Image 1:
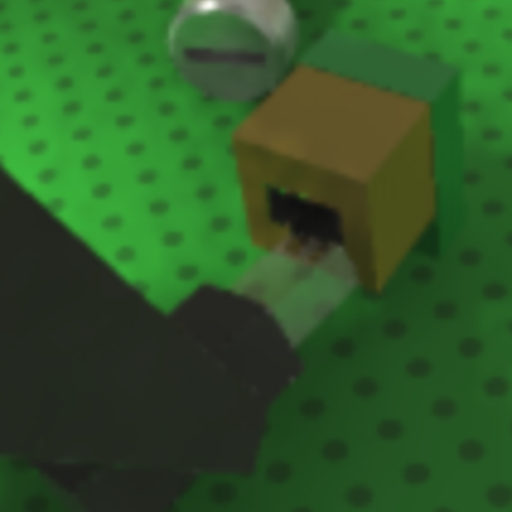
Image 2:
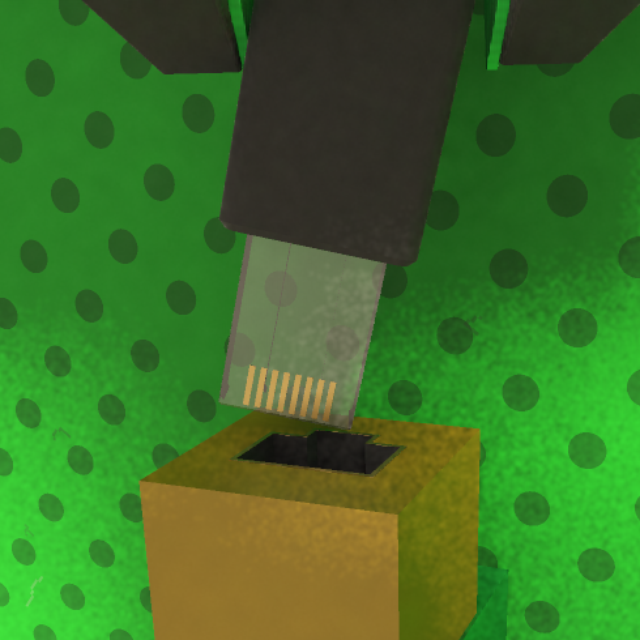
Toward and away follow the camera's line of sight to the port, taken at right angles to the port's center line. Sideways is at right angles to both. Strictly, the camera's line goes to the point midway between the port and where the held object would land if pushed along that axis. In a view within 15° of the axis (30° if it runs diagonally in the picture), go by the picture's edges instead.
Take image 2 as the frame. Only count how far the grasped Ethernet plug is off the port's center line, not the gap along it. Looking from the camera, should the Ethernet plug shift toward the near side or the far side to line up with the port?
Near side

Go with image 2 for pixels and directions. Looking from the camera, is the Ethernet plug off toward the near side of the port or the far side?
Far side

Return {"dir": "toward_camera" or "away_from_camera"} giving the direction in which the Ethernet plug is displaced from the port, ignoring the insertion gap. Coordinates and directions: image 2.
{"dir": "away_from_camera"}

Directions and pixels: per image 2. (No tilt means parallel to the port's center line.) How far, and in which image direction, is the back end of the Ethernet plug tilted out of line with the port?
13° to the right

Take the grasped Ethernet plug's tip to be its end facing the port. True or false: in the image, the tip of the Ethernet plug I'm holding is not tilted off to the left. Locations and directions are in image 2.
False

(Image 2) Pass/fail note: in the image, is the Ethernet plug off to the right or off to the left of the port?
Off to the left

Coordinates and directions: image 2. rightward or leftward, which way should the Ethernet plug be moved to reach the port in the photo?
rightward

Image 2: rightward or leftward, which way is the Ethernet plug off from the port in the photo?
leftward
